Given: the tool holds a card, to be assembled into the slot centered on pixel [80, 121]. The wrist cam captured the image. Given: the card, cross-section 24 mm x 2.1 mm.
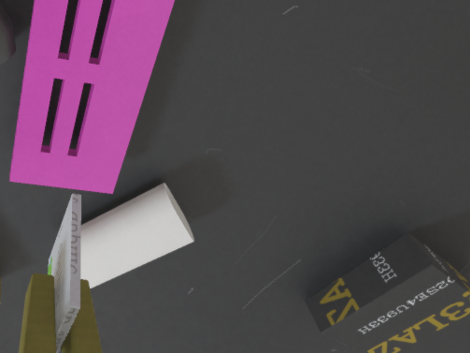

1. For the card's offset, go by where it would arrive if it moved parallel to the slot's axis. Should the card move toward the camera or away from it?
away
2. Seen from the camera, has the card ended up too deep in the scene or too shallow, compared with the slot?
Too shallow
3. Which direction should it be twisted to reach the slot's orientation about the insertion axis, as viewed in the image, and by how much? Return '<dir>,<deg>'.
counterclockwise,3
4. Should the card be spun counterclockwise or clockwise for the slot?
Counterclockwise
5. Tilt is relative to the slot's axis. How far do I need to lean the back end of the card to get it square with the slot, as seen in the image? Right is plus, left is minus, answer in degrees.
5°
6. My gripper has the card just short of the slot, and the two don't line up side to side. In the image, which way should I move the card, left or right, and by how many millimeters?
Right, 8.2 mm
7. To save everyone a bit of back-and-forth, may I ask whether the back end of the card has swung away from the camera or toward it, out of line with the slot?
Away
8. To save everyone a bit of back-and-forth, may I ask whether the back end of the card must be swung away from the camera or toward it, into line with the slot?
Toward
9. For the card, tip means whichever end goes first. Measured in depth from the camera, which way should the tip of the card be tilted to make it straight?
Away from the camera
